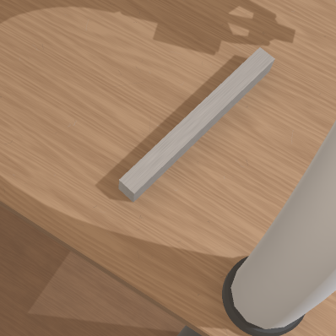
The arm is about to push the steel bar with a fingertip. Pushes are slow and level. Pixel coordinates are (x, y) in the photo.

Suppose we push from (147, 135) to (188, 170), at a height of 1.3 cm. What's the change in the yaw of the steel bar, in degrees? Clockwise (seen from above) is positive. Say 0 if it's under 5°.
-24
